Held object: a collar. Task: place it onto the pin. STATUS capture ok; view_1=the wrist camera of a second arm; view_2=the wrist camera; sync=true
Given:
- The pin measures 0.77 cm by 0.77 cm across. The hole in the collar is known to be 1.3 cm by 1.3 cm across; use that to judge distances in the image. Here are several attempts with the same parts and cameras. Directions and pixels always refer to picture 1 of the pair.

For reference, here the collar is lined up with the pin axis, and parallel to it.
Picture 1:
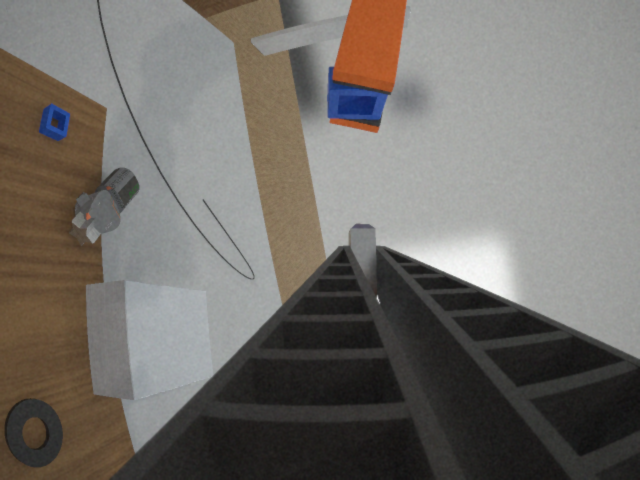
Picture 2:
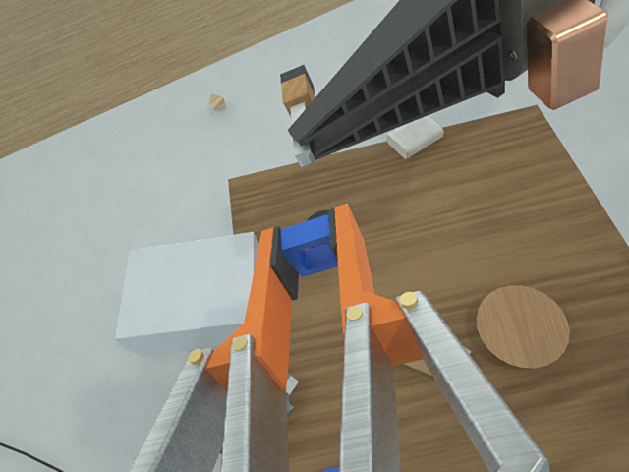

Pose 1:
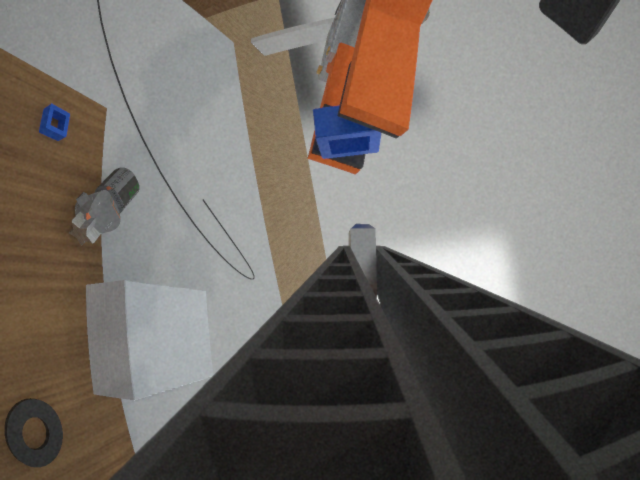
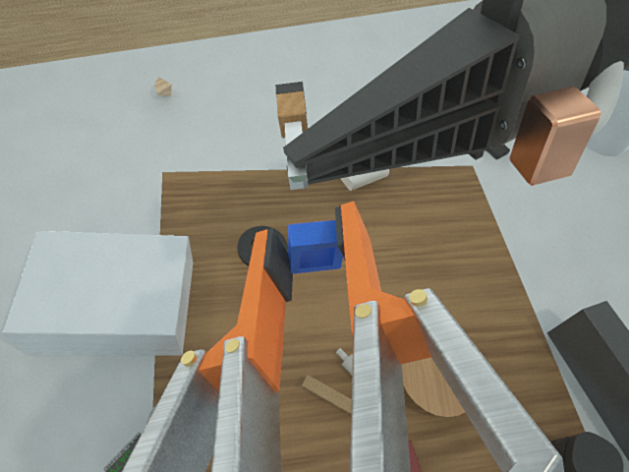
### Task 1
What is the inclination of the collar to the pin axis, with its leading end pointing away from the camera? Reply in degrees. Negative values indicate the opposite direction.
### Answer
4

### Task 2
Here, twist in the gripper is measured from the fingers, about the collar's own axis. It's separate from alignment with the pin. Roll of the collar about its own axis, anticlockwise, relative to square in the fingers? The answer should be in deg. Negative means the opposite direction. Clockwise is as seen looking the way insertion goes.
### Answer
-24

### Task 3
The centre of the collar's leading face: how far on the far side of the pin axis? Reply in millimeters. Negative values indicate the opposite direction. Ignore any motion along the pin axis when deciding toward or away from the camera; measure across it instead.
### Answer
-4
